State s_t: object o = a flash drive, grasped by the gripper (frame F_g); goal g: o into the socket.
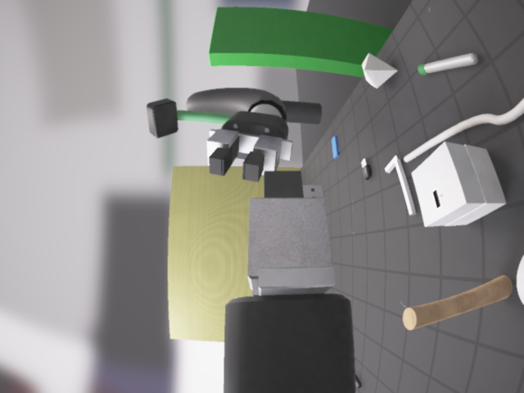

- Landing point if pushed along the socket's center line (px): (437, 197)
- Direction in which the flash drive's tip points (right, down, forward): [1.00, 0.00, 0.00]
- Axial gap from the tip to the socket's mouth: 83 mm

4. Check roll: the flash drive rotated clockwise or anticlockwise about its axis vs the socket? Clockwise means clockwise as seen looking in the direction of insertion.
Anticlockwise

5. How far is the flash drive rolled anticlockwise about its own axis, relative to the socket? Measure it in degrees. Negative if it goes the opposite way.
8
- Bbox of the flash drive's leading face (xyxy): [320, 184, 325, 208]

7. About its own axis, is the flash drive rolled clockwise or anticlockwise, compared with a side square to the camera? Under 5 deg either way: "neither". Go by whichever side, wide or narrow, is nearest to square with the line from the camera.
Anticlockwise
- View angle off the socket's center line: 46 deg
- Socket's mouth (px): (436, 198)
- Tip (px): (322, 196)

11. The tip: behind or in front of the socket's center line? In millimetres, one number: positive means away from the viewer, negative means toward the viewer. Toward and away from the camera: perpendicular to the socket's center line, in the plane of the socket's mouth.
-1
